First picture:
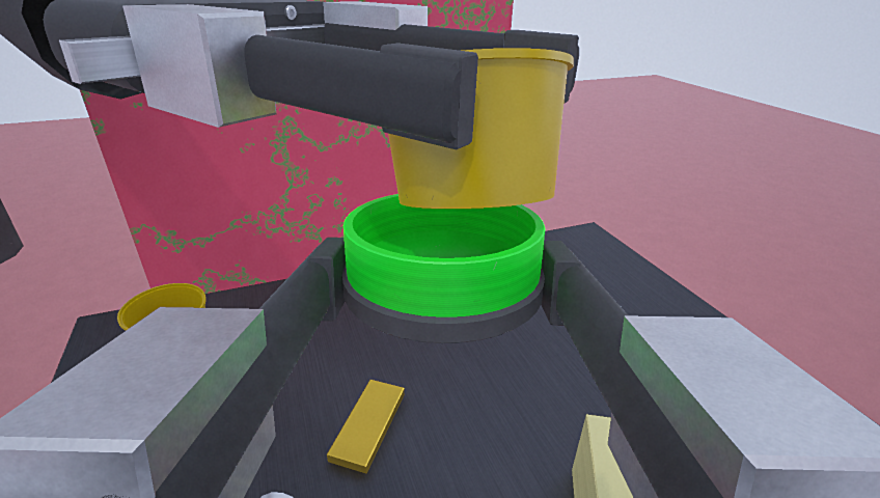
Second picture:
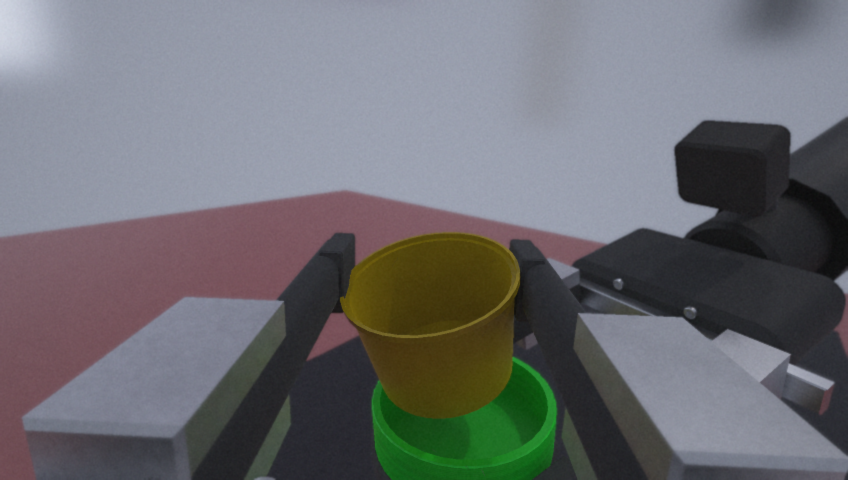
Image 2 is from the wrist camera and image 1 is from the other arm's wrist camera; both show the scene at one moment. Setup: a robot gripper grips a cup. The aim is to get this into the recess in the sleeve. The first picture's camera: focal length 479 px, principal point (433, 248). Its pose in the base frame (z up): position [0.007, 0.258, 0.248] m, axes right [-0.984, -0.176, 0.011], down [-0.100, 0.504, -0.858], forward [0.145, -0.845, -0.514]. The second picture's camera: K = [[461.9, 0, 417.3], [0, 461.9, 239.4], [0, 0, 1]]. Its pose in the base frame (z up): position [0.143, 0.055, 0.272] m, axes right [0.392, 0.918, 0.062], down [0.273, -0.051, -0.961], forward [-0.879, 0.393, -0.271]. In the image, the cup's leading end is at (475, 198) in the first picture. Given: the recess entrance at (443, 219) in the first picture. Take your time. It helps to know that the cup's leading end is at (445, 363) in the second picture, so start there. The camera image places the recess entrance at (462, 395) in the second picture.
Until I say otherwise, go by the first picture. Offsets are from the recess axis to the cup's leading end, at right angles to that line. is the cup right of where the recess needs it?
yes
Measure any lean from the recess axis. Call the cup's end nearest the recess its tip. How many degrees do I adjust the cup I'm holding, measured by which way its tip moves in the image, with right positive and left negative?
-4°
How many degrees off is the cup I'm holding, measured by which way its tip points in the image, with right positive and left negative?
4°
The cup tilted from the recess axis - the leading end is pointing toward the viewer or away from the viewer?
toward
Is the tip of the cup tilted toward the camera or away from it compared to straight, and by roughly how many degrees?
Toward the camera, 12°
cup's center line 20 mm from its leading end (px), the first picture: (473, 129)
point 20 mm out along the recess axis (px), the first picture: (444, 155)
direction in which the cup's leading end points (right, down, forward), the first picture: [0.05, 0.98, 0.21]
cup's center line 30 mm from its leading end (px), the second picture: (431, 294)
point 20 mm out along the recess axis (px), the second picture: (462, 343)
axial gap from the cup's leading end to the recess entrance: 7.0 mm
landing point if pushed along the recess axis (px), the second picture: (445, 380)
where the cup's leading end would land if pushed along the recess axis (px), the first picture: (474, 219)
